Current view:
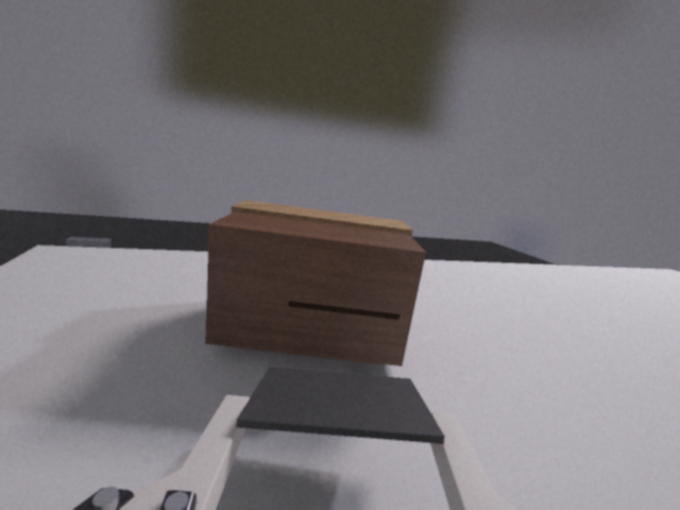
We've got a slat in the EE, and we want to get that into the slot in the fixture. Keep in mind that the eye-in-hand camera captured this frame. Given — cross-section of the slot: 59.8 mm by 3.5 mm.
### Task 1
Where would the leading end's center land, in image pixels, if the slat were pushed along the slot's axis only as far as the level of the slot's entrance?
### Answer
(339, 326)
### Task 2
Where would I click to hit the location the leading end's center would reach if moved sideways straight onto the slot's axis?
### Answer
(346, 355)
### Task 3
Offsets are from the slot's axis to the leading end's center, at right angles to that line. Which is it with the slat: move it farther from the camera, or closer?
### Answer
Move it closer to the camera, 9 mm.
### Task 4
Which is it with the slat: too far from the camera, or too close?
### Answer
Too far from the camera, 9 mm.
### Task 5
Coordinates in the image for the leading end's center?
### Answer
(339, 375)
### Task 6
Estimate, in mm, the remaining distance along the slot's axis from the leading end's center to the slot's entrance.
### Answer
44 mm
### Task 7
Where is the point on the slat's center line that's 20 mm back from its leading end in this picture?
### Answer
(339, 394)
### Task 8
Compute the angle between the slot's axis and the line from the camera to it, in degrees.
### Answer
24.3
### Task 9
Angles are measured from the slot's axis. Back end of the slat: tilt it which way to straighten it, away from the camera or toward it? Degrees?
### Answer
Away from the camera, 15.5°
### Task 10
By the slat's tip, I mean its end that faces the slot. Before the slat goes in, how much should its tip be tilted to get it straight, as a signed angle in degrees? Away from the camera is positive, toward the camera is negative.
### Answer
-15.5°
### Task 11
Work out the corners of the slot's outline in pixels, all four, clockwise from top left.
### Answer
(288, 300), (400, 314), (399, 320), (288, 306)
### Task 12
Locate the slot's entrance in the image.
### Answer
(344, 310)
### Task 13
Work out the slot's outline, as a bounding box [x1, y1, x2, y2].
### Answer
[288, 300, 400, 320]
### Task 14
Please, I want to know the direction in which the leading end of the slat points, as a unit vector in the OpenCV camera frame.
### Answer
[0.00, -0.01, 1.00]
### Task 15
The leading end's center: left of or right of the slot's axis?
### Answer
left
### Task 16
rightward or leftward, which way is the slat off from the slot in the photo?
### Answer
leftward
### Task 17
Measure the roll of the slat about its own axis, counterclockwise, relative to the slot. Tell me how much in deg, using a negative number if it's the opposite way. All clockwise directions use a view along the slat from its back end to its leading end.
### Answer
2.9
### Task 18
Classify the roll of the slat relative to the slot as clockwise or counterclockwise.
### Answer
counterclockwise
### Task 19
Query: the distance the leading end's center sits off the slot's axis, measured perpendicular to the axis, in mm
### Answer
10
